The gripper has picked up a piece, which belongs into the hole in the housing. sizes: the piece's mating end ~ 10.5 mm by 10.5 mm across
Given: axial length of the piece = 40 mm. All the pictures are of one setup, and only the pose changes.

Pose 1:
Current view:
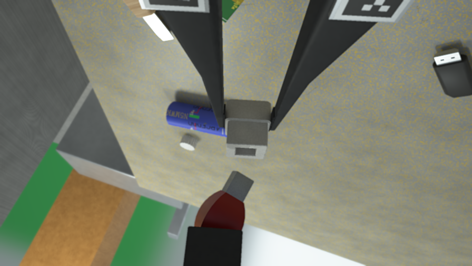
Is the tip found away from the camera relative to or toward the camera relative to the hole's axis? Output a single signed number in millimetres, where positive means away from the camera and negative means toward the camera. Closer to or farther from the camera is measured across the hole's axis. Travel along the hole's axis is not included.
1.2
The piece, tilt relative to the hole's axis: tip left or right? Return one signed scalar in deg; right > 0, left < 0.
26
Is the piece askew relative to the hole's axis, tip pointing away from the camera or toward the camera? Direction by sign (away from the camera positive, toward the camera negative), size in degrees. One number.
-10
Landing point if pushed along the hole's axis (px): (244, 152)
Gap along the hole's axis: 12.9 mm

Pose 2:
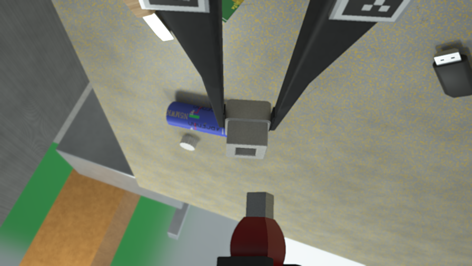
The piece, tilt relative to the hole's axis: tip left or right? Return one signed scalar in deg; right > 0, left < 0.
0
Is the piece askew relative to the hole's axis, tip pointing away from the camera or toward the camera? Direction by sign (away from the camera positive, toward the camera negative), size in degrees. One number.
-4
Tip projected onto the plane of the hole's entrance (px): (261, 152)
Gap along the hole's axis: 22.1 mm
